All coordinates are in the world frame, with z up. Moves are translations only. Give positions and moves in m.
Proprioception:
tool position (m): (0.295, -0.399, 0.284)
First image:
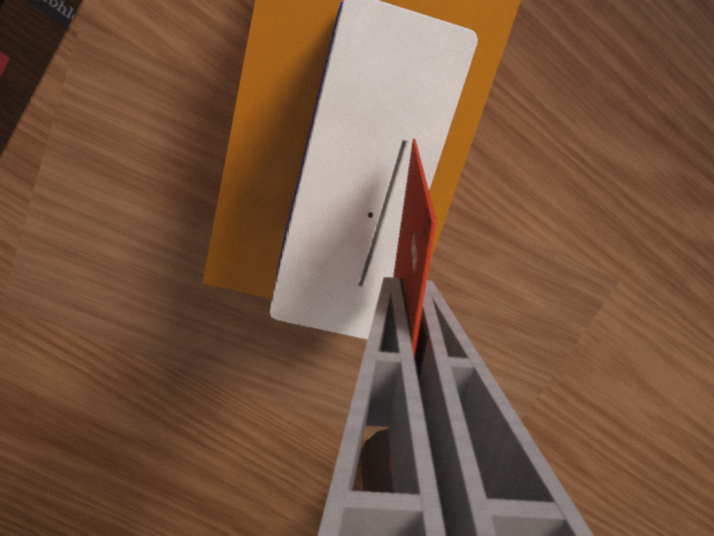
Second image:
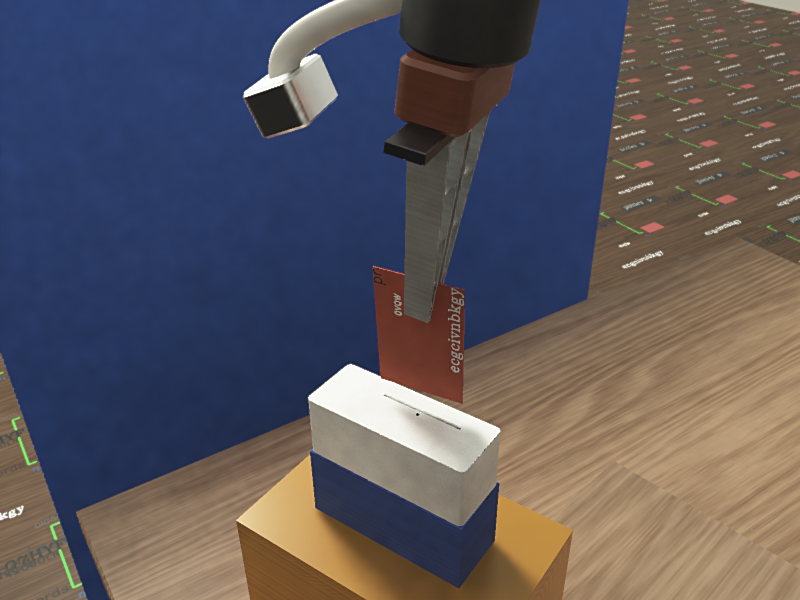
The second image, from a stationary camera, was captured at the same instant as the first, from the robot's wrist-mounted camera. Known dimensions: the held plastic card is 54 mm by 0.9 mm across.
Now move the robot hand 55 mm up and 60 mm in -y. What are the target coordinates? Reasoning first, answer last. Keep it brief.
Now at (0.295, -0.399, 0.284)
Move by (0.000, -0.060, 0.055)
x: 0.295 + 0.000 = 0.295
y: -0.399 - 0.060 = -0.459
z: 0.284 + 0.055 = 0.339
Answer: (0.295, -0.459, 0.339)
